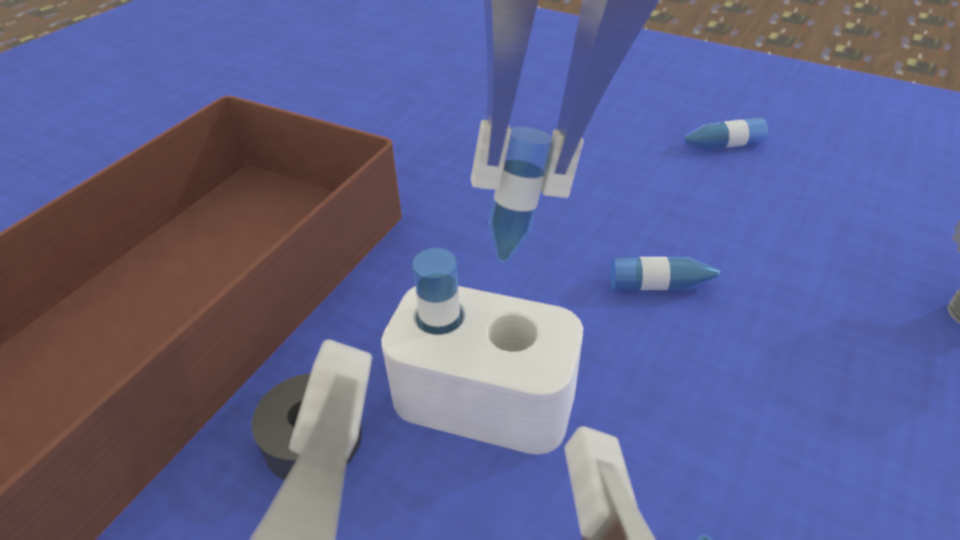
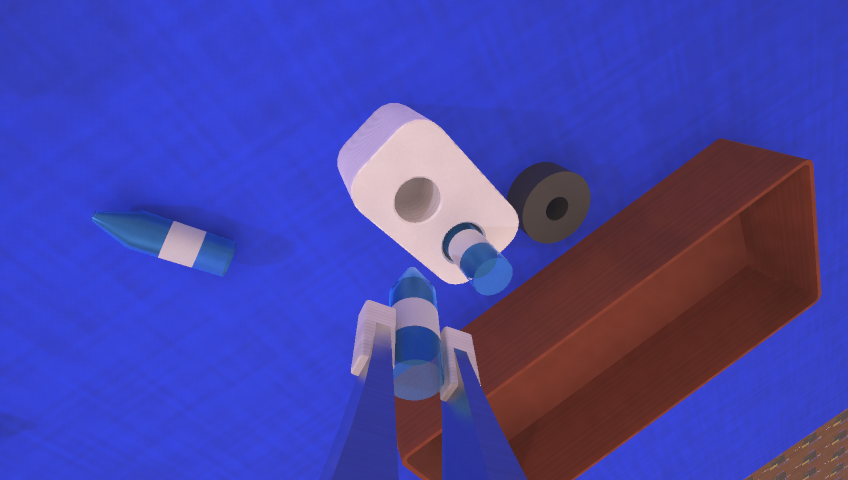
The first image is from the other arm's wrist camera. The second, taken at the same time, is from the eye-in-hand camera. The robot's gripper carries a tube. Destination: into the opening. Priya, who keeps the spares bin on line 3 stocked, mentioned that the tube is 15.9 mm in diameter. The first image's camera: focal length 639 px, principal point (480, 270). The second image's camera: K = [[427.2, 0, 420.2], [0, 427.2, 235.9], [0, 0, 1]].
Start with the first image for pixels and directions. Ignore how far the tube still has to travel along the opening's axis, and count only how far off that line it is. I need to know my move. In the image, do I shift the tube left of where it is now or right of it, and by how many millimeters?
Right of it, 4.2 mm
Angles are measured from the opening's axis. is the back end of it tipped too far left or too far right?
right
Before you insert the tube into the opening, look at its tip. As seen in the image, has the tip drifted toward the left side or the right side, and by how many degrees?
The left side, 10.6 degrees
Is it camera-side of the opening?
No.
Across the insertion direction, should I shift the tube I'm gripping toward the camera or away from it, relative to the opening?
I should shift it toward the camera.
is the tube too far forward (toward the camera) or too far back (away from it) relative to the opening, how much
too far back, 21.3 mm
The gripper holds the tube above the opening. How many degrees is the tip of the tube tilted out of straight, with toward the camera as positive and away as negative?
+12.2°
